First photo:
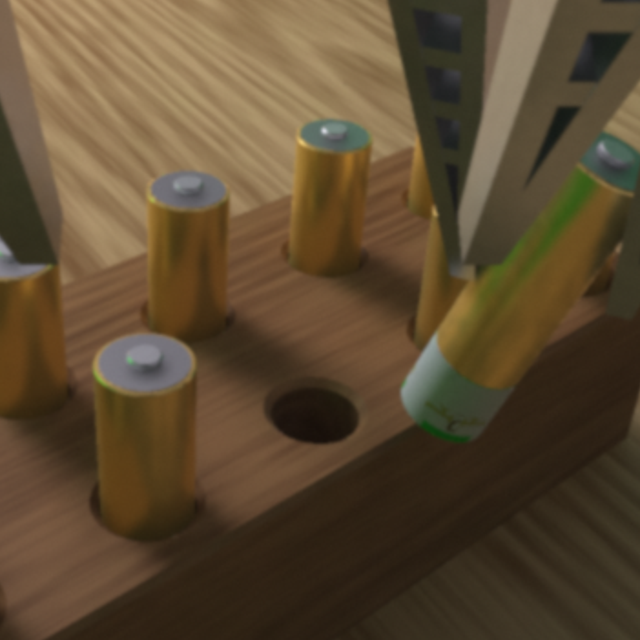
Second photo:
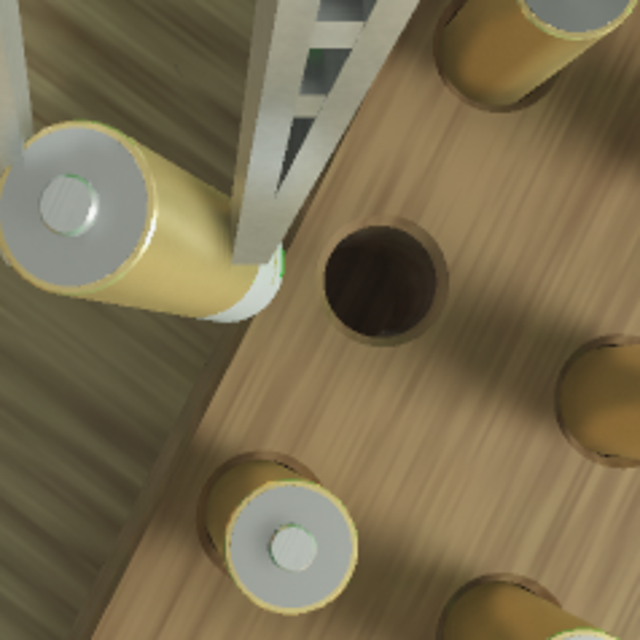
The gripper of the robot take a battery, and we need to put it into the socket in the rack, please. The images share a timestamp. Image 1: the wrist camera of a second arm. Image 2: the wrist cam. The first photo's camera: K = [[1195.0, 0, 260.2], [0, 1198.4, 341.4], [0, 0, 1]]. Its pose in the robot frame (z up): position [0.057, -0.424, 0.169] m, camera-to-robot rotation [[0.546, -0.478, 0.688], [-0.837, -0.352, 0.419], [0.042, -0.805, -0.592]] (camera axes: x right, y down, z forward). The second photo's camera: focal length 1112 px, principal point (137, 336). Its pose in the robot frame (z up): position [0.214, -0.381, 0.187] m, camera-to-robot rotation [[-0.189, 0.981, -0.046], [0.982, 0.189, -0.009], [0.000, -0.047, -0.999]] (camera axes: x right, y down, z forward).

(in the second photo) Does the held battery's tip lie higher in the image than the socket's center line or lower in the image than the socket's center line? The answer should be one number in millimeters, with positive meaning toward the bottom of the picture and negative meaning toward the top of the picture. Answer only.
-1.2

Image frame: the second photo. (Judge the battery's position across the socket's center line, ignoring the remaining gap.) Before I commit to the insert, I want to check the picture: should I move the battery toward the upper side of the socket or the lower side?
Move it toward the lower side in the picture.

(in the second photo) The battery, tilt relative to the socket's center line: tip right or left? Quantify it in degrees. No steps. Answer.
right, 19.2°

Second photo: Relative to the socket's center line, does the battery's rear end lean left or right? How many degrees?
left, 19.2°

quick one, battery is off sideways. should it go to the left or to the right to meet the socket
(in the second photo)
to the right

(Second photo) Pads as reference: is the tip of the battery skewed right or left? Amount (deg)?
right, 19.2°
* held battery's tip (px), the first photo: (441, 408)
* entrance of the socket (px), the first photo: (315, 409)
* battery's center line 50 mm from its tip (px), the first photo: (612, 158)
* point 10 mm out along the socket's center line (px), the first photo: (319, 361)
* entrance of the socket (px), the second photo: (382, 280)
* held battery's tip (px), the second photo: (227, 264)
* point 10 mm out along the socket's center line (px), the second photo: (400, 272)
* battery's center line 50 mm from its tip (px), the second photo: (71, 206)
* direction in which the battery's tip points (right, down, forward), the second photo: [0.33, 0.03, 0.94]
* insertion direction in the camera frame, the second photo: [0.00, 0.05, 1.00]
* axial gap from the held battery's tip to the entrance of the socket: 8.4 mm
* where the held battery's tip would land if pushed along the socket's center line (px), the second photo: (222, 271)
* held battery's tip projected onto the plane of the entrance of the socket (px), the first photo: (434, 448)
